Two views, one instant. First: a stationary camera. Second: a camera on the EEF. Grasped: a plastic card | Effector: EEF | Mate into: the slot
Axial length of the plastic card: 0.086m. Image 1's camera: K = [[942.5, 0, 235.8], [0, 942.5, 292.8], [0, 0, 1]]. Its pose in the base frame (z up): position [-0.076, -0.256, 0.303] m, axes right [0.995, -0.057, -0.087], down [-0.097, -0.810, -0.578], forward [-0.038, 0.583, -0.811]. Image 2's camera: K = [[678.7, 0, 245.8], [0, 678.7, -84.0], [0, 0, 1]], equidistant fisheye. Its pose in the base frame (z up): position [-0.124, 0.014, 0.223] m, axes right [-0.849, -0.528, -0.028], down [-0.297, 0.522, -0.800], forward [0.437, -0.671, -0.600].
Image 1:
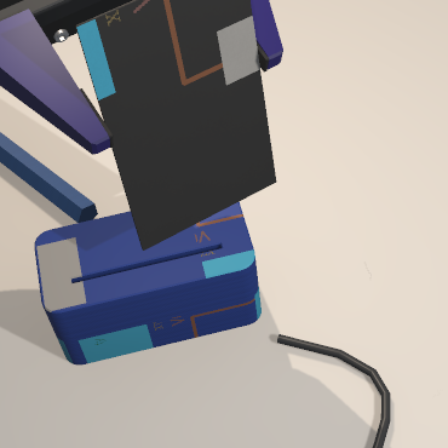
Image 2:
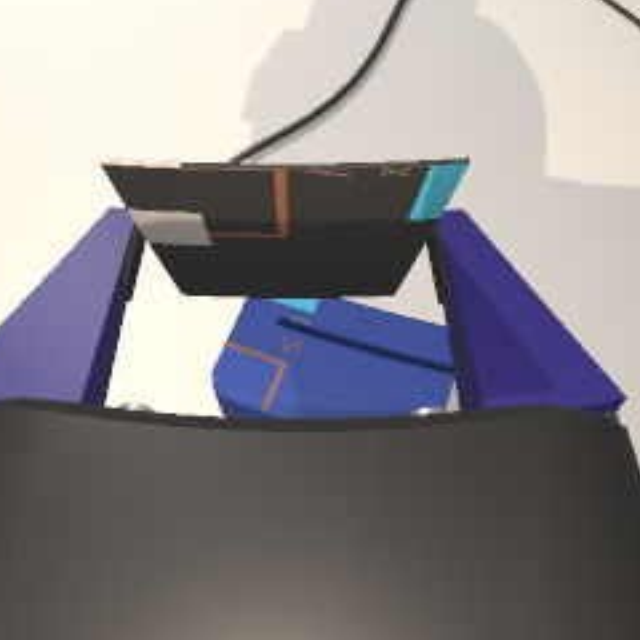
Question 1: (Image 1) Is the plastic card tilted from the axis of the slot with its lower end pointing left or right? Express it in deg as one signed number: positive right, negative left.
2

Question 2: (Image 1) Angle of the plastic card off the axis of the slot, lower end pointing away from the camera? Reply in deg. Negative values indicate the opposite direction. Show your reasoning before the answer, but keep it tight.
If it were straight, the plastic card would be seen about 41° from end-on
It's seen about 49° from end-on
Its back end leans 49 - 41 = 8° farther from the camera, so its lower end points closer to the camera
Final answer: -8

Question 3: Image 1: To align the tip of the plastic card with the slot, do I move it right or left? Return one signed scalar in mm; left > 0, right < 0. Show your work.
Lower end at x=210, y=215, slot at x=146, y=262
Gap along the axis ≈ 18.6 mm
Pushed straight in, it lands at x=216, y=248
Its miss has a component of 71.4 px right
Scale that way ≈ 2.77 px/mm
Offset = 71.4 / 2.77 = 25.8 mm
Final answer: 25.8

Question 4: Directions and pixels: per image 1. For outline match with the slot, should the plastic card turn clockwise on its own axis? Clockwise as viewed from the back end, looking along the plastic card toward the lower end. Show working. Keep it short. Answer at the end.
Across its lower end, its midline runs from x=146, y=248 to x=272, y=183
Matched to the slot, that would run from x=138, y=233 to x=282, y=197
So it's rolled about 19° counterclockwise
Final answer: Yes
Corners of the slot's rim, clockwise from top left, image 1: x=71, y=278, x=219, y=243, x=221, y=247, x=72, y=282
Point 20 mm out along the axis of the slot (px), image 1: x=136, y=227
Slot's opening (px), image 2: x=374, y=350
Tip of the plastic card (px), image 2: x=288, y=296
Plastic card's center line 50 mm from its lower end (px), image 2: x=286, y=240
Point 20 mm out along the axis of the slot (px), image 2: x=384, y=327
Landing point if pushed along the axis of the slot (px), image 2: x=286, y=319
